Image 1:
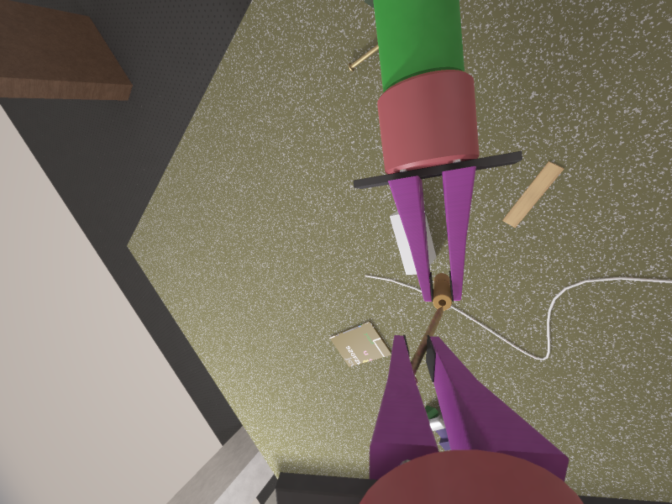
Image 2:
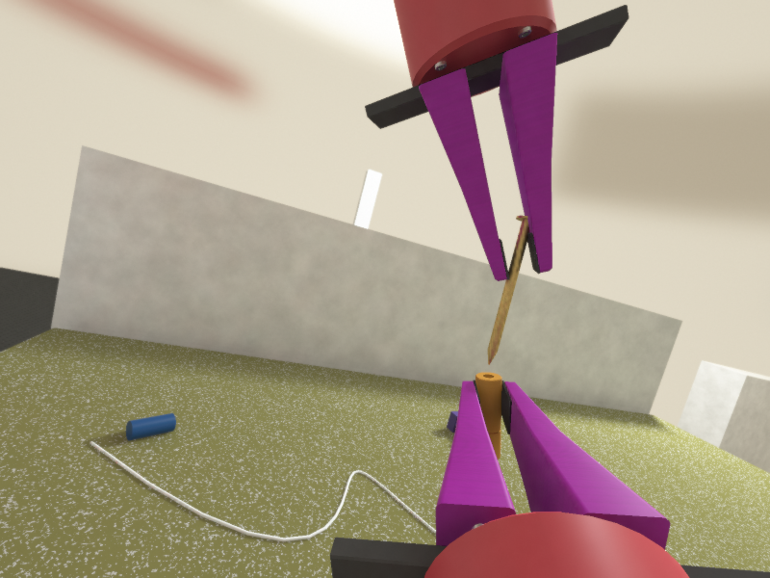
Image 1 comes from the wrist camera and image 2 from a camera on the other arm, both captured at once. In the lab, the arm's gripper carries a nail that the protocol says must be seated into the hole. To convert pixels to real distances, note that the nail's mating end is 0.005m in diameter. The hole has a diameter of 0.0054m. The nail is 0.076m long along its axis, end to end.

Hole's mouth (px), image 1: (442, 302)
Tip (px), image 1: (442, 306)
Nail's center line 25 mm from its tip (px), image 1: (433, 326)
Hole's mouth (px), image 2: (488, 376)
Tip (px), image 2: (488, 364)
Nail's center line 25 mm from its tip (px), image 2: (501, 317)
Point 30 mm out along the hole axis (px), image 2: (489, 318)
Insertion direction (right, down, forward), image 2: [0.02, 0.99, 0.10]
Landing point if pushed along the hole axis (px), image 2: (488, 376)
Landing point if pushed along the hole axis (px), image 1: (442, 302)

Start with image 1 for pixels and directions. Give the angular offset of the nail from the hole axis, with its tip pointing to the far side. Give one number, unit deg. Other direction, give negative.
-4

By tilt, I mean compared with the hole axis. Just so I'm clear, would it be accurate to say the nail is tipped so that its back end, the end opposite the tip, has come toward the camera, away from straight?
No

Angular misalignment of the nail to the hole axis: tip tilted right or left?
Right
